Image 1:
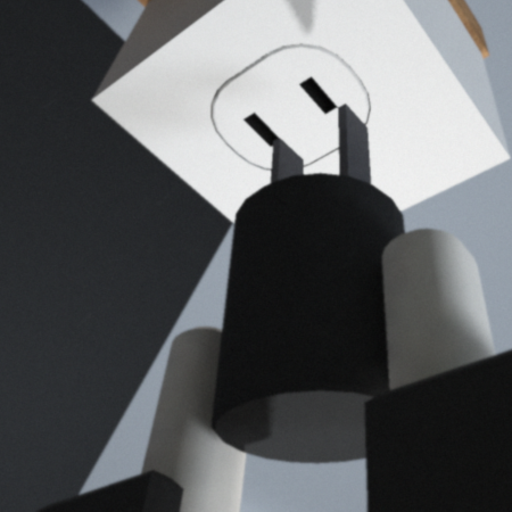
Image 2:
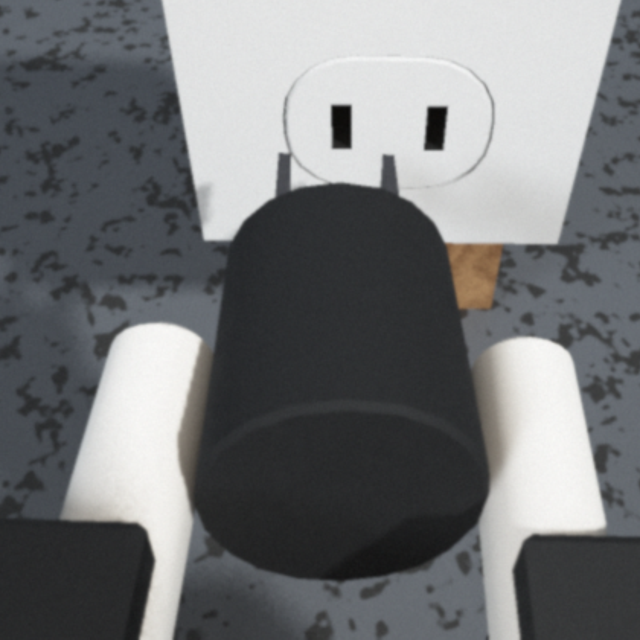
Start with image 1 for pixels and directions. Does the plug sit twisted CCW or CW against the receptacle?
It sits twisted 1.6° CW.
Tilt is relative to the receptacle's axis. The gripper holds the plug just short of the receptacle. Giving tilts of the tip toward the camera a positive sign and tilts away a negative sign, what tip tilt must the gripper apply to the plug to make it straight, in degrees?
-7.2°
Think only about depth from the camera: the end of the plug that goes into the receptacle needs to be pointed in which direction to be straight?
Away from the camera
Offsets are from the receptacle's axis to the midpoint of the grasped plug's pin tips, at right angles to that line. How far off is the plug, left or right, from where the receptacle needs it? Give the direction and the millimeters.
5 mm right
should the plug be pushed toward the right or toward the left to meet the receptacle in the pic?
toward the left
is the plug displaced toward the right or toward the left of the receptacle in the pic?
toward the right
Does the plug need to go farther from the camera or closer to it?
Farther from the camera, by 4 mm.
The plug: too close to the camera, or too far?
Too close
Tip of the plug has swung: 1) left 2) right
1
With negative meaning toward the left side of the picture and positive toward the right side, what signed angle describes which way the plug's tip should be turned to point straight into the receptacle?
+3.7°
